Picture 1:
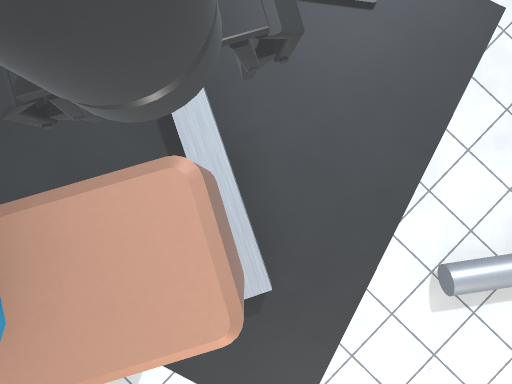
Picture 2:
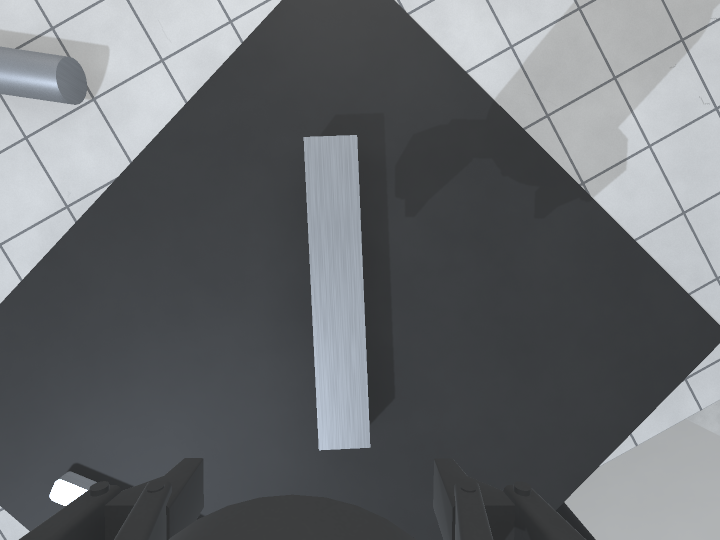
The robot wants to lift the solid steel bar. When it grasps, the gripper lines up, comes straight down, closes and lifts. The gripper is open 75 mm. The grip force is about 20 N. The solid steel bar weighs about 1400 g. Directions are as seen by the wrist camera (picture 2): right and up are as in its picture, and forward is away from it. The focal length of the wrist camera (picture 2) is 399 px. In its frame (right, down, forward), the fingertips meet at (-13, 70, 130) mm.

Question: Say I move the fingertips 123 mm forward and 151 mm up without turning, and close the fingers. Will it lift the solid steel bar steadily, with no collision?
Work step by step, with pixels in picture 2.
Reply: Open fingertips: (279, 140) and (397, 142)
Their height above the table: 15 mm
Way in: clear.
The fingers overlap it by 15 mm from their tips.
Width at the pads: 31 mm
Once gripped, the pads press on it head-on.
Weight: about 1400 g
Center of mass: (338, 292), 94 mm horizontally from the middle of where it's gripped
That's more twist than the pads can resist.
Answer: No

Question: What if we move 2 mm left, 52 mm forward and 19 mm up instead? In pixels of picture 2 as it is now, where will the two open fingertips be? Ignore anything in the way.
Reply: (245, 380) and (409, 381)

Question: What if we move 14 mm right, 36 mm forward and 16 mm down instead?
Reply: (271, 475) and (450, 475)

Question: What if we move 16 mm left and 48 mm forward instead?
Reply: (210, 425) and (377, 425)

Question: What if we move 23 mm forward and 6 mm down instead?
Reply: (226, 466) and (422, 466)

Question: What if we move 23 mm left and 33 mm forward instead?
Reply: (179, 440) and (362, 440)

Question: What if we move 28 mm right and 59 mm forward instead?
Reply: (311, 416) and (468, 417)

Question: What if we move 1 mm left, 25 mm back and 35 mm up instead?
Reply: (161, 401) and (446, 403)
